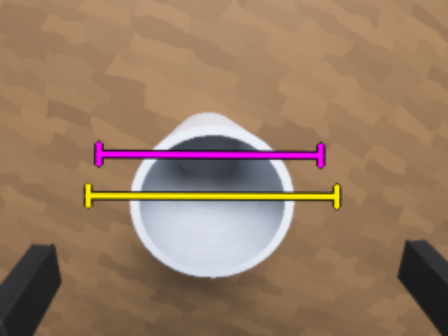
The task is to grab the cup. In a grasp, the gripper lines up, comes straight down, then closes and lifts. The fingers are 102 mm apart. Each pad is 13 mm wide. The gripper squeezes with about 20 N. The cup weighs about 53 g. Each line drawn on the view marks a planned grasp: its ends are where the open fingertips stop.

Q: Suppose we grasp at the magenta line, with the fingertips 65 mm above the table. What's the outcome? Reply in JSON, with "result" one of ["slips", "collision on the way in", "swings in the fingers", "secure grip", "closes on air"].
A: {"result": "secure grip"}
